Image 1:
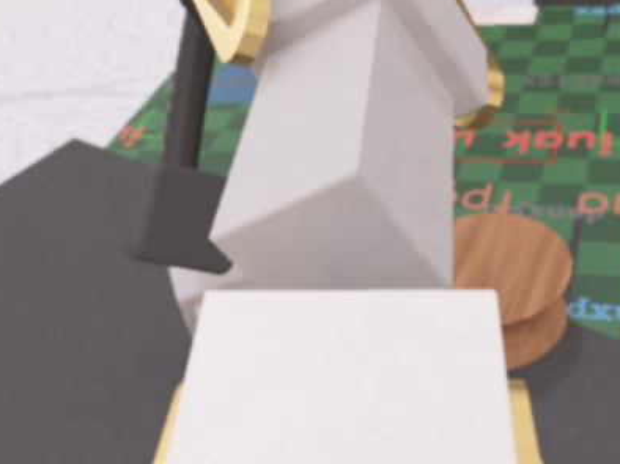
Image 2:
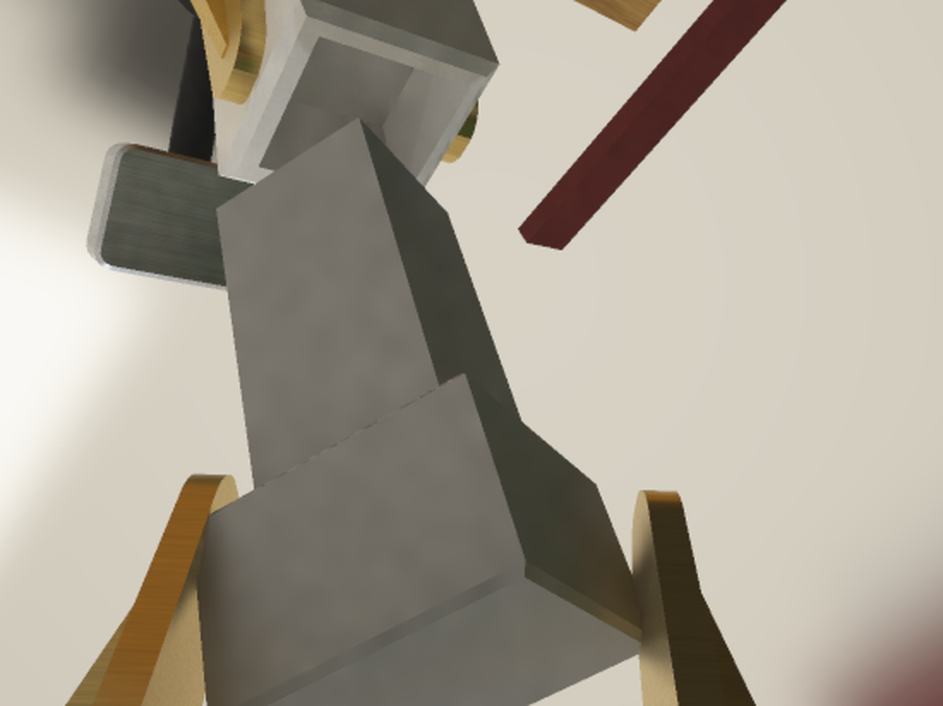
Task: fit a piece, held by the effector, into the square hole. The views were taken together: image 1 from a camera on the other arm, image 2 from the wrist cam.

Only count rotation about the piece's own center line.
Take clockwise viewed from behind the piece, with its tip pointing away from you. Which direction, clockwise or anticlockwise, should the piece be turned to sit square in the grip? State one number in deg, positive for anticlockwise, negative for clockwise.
-30
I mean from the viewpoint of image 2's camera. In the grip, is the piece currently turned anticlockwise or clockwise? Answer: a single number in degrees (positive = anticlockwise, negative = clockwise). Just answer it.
30
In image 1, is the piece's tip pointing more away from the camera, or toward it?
toward
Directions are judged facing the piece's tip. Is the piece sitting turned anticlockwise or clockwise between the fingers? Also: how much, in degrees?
30 degrees clockwise
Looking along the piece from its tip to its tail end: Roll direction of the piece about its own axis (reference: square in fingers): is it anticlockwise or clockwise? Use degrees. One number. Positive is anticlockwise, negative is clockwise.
-30
